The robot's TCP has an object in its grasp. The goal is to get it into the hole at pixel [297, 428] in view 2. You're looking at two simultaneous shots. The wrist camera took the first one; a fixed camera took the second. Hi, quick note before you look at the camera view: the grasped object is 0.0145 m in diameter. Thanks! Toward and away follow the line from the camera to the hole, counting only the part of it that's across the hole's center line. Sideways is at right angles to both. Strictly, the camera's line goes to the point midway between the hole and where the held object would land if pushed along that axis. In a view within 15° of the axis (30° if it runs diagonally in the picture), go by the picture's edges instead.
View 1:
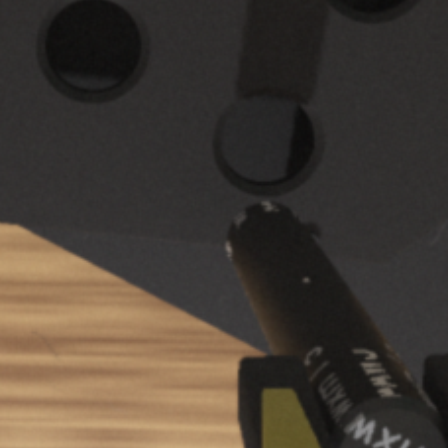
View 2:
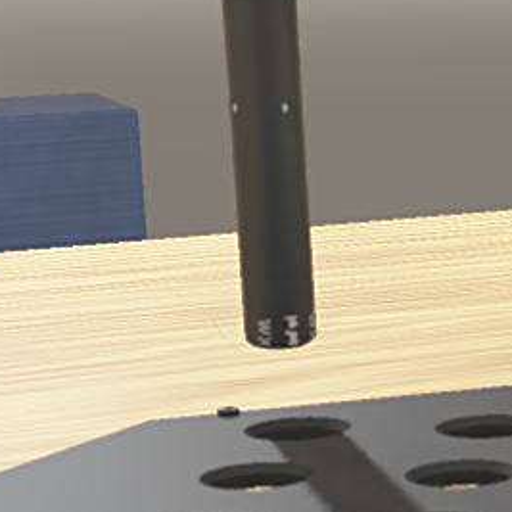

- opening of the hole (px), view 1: (268, 142)
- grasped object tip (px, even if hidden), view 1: (265, 239)
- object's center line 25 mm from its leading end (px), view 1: (288, 279)
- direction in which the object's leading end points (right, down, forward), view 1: [-0.02, -0.23, 0.97]
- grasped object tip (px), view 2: (281, 341)
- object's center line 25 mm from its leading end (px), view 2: (273, 220)
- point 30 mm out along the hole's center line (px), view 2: (289, 279)
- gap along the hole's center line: 15.0 mm
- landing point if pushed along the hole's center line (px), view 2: (285, 414)
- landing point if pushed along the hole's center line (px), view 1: (256, 214)
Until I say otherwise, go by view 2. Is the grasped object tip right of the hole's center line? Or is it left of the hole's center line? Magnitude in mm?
2.3 mm left
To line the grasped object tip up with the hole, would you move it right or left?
right
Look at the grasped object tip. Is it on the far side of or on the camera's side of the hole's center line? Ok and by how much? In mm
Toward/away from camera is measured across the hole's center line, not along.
14.0 mm to the far side
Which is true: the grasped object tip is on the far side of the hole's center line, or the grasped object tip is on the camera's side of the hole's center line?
far side
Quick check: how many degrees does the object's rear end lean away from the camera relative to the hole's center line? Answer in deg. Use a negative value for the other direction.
-4
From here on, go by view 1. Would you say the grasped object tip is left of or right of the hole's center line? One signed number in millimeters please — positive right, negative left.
-7.3
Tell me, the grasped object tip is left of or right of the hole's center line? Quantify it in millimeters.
7.3 mm left
